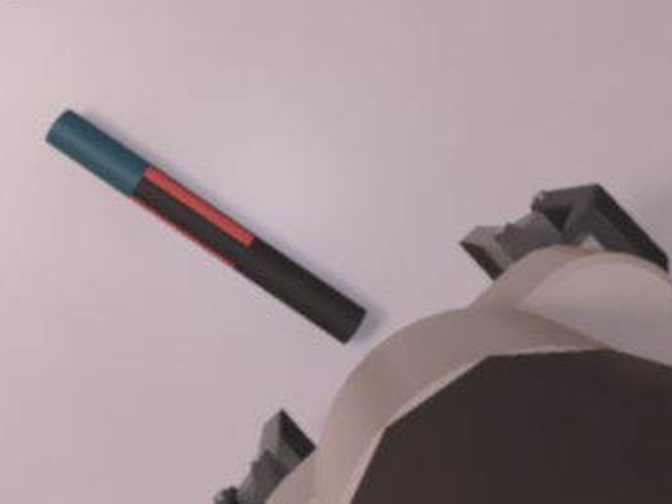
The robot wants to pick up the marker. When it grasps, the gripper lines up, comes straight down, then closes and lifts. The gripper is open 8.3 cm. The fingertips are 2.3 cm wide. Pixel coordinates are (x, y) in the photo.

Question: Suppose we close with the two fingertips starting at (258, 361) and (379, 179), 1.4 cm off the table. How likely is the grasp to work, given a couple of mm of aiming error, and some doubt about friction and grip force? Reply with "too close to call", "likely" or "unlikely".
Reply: too close to call
